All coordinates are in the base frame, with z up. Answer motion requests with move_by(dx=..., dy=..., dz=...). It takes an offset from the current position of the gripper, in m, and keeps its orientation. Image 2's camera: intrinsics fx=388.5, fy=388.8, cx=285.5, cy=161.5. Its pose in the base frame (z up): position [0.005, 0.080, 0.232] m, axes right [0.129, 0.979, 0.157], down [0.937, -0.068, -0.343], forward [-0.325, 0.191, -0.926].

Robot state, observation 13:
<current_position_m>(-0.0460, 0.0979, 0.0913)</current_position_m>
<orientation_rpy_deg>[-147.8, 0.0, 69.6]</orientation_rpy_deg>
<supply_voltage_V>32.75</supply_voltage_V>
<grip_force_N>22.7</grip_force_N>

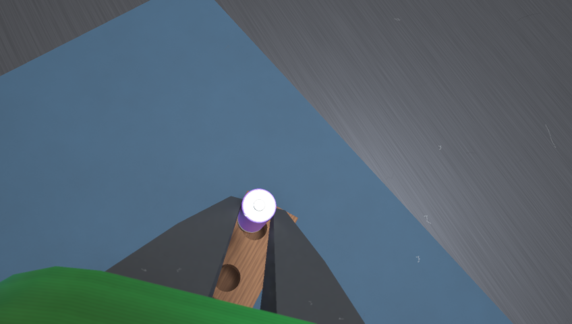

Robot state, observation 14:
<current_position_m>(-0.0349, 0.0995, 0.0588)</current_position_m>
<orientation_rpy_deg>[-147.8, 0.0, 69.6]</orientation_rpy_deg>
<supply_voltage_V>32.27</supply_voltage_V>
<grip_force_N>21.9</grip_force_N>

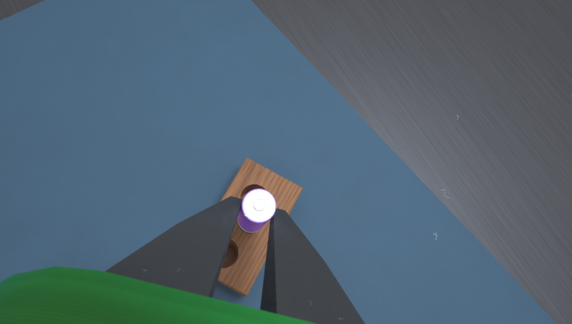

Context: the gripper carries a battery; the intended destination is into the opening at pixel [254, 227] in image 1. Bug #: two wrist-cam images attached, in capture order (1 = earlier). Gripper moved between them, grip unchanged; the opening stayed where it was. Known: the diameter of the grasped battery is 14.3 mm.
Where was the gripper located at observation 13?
(-0.0460, 0.0979, 0.0913)
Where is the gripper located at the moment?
(-0.0349, 0.0995, 0.0588)
